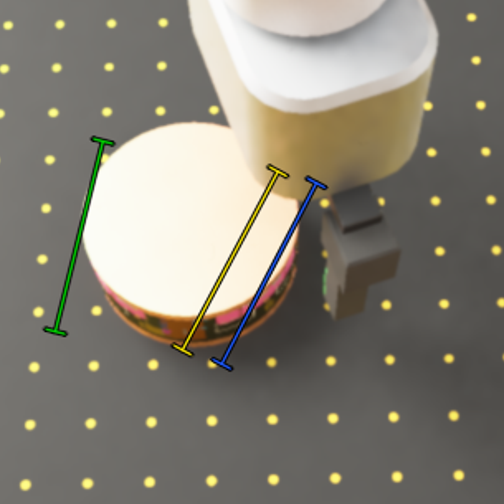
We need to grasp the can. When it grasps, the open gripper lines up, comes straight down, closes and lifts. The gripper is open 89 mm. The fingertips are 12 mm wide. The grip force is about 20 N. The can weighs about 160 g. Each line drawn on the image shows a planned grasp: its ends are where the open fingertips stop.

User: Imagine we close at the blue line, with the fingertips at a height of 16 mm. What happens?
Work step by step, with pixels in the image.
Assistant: Open fingertips: (221, 364) and (316, 183)
Way in: clear.
The fingers overlap it by 19 mm from their tips.
They meet a corner or a slope.
That's too steep for friction to hold.
Answer: It slips out as the fingers close.
